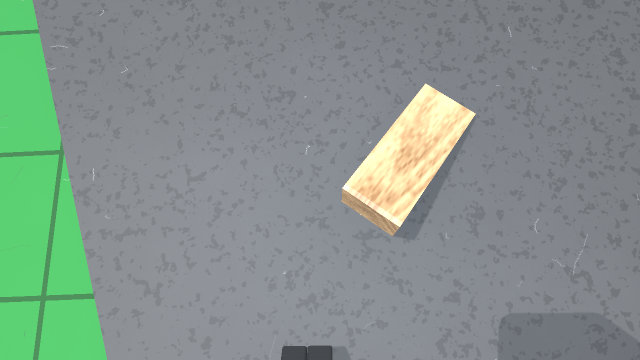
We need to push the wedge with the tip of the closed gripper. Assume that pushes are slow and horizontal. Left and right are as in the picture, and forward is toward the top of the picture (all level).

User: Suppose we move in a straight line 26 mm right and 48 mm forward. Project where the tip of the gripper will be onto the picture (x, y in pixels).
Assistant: [379, 211]

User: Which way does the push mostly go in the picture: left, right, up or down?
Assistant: up

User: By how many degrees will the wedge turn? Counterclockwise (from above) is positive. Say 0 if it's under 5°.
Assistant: 0

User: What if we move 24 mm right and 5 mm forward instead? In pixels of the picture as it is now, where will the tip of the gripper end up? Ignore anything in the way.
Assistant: [378, 337]
